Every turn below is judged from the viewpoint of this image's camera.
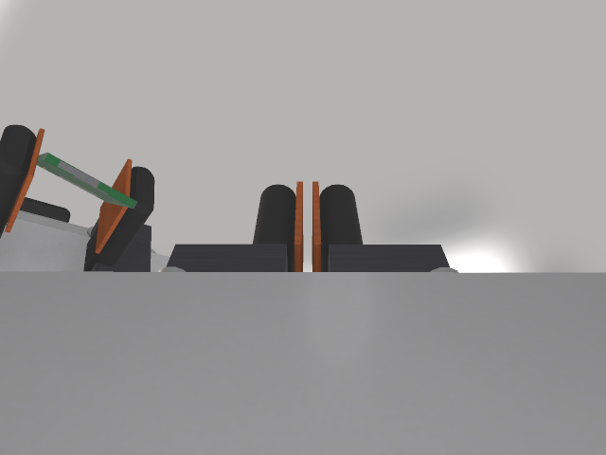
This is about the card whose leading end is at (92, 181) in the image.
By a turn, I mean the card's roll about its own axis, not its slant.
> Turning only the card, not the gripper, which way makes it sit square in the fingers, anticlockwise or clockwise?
Anticlockwise
